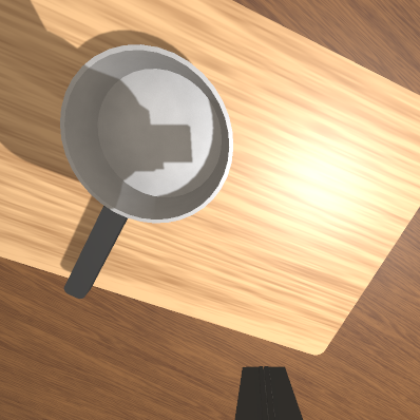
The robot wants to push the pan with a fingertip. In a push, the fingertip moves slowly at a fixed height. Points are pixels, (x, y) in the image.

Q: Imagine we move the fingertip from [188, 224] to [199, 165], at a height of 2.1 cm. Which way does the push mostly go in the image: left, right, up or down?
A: up

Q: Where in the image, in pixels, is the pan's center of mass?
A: [153, 146]

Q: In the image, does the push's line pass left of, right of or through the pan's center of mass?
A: Right of it

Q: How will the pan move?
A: It slides, and turns counterclockwise by about 25° (seen from above).
